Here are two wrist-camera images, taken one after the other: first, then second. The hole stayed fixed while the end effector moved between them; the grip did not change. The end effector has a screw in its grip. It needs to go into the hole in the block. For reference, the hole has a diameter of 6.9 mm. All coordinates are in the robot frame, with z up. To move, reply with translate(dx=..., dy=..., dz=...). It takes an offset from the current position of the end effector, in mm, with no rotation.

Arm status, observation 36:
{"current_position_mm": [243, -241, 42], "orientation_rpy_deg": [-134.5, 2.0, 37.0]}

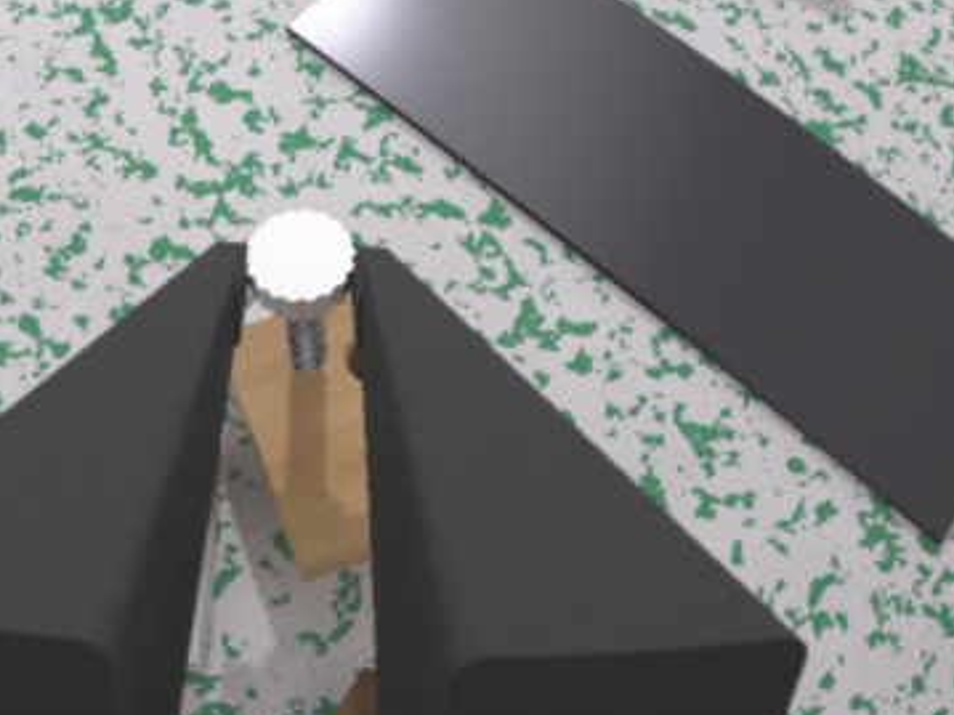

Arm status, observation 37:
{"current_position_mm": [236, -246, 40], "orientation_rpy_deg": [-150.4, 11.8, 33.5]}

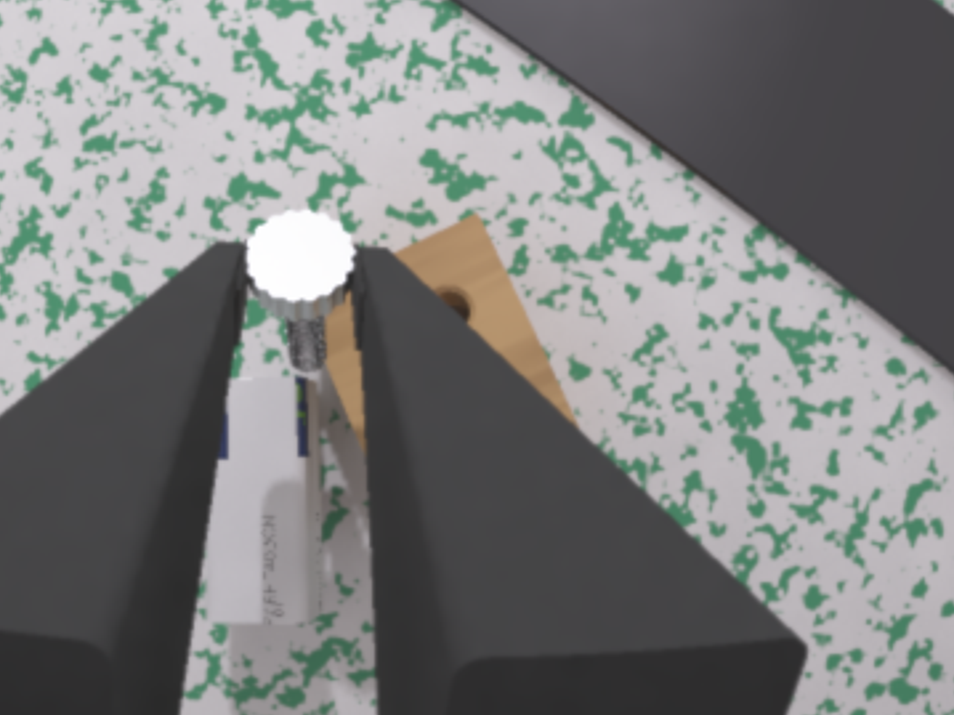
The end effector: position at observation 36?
[243, -241, 42]
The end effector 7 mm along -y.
translate(dx=0, dy=-7, dz=0)
